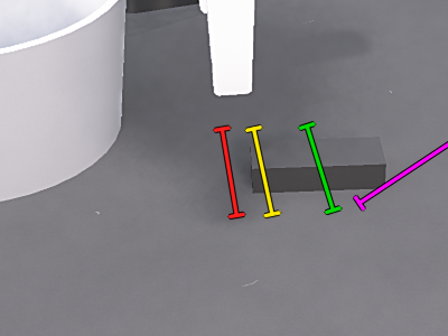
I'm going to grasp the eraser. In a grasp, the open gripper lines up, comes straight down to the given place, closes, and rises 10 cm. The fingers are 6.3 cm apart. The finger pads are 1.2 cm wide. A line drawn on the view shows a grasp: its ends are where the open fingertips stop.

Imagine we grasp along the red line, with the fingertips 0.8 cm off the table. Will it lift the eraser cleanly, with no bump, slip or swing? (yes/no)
no
